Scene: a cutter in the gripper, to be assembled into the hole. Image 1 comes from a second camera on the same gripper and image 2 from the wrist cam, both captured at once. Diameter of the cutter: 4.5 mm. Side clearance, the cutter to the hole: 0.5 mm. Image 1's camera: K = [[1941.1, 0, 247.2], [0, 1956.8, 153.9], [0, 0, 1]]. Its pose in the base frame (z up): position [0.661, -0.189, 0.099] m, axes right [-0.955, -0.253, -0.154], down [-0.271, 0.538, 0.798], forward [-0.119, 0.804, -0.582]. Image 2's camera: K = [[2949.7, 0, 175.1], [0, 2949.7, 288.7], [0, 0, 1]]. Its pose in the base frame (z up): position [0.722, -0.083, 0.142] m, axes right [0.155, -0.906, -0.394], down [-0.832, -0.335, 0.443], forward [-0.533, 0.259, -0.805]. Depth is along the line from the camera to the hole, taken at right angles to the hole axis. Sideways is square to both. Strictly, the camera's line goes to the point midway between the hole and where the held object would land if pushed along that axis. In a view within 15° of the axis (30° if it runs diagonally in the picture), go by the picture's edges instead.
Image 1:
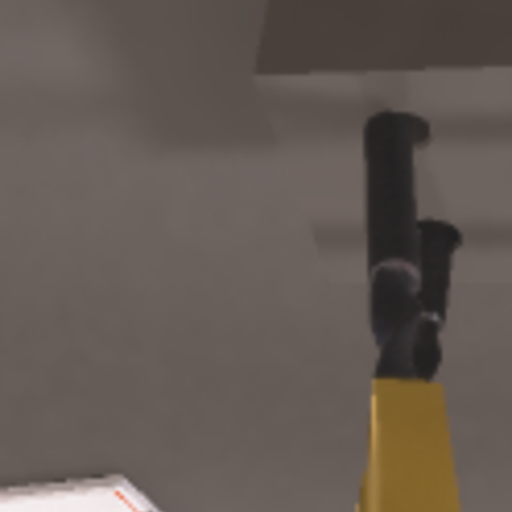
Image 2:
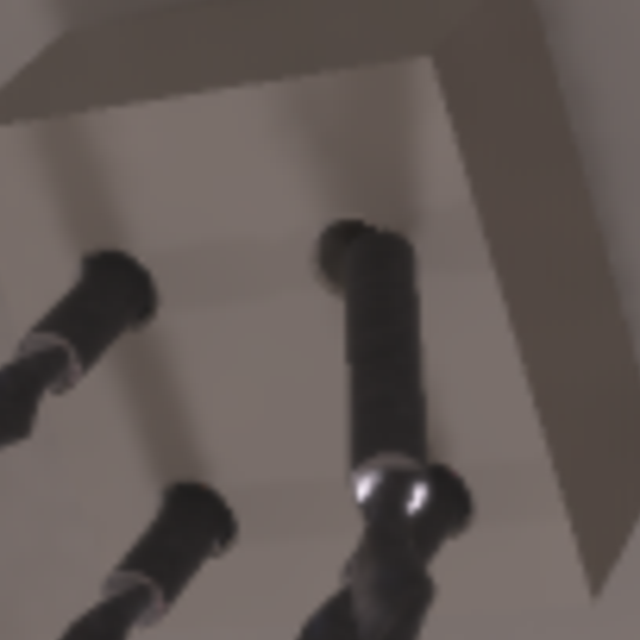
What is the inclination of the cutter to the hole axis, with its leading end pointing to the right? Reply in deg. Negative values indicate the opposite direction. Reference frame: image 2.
-20
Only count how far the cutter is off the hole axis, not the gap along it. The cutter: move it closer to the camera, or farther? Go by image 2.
Farther
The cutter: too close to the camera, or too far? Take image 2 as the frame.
Too close
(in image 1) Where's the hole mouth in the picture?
(401,132)
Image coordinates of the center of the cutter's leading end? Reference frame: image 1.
(387,128)
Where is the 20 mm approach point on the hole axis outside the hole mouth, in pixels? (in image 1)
(378,309)
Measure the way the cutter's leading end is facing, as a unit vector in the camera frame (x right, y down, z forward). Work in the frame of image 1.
[0.03, -0.55, 0.84]
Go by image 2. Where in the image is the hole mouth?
(353,260)
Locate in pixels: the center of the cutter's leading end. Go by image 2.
(380,256)
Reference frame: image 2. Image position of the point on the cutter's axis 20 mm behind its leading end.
(388,446)
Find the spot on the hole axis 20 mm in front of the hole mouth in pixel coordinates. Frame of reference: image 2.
(234,410)
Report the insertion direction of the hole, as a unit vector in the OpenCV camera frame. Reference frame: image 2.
[0.39, -0.44, 0.81]
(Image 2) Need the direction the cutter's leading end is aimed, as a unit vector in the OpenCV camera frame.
[0.03, -0.55, 0.84]
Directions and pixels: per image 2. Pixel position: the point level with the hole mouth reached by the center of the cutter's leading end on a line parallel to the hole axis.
(389,245)
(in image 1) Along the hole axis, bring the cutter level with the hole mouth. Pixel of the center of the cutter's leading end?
(389,114)
